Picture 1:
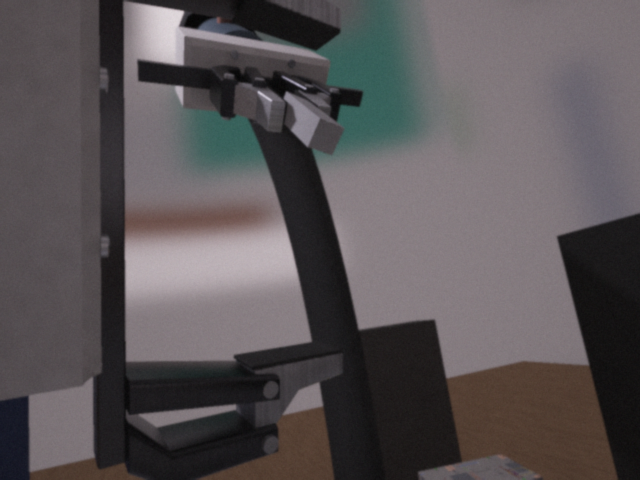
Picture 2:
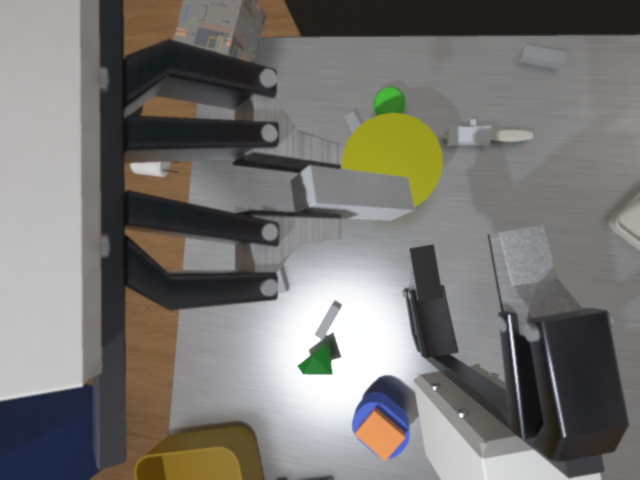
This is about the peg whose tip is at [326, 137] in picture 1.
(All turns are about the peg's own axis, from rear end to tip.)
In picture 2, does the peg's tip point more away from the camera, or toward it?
away

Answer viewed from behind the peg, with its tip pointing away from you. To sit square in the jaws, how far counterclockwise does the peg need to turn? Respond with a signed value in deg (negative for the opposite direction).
-14

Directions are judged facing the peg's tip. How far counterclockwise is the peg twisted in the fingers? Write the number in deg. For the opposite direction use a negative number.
-14

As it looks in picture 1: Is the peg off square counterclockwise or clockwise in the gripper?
clockwise

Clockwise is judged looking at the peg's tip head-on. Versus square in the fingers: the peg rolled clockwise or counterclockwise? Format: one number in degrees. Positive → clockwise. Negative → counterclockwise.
14
